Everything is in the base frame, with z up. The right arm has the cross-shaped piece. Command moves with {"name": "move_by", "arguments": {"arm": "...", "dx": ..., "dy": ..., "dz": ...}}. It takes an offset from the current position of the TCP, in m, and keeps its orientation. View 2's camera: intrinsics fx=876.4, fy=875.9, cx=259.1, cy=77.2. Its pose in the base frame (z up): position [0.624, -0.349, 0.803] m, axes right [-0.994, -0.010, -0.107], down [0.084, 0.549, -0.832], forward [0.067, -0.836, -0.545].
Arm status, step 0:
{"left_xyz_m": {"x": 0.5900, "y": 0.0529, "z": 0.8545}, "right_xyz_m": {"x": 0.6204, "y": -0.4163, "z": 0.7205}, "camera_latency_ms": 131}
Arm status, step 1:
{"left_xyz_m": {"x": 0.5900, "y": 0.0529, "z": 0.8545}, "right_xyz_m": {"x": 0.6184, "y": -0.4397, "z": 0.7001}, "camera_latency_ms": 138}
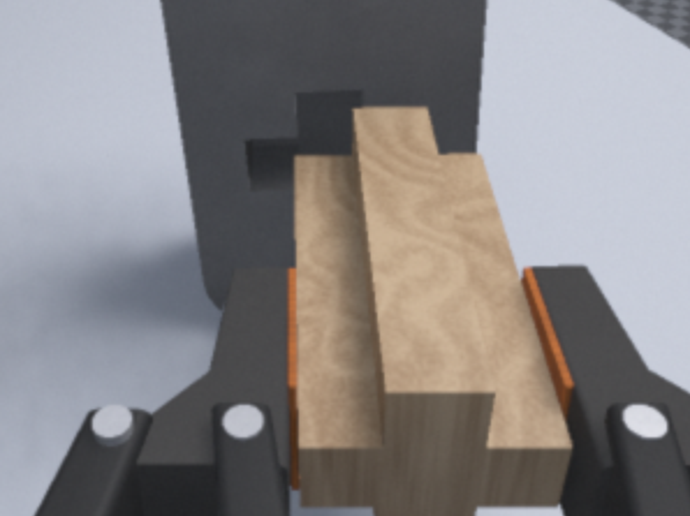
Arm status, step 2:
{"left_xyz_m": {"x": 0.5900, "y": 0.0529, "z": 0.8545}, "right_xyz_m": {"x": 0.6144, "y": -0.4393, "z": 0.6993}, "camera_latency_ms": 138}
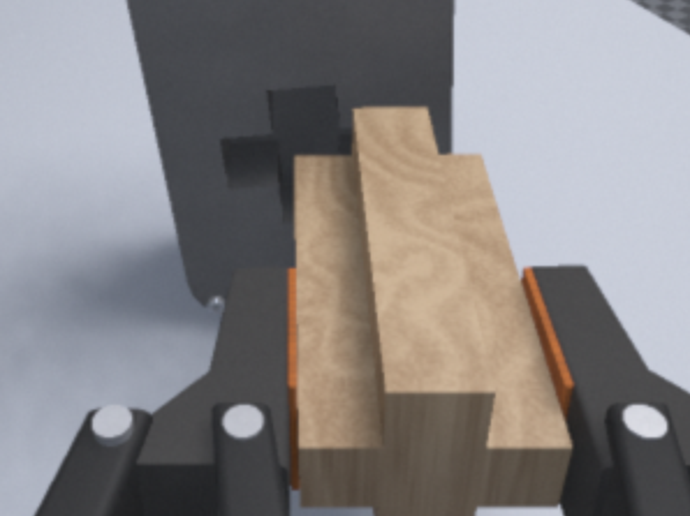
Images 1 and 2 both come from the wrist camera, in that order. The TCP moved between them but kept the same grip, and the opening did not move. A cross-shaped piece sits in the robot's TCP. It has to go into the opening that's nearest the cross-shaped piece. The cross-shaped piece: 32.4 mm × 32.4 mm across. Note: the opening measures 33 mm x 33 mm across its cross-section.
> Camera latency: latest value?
138 ms
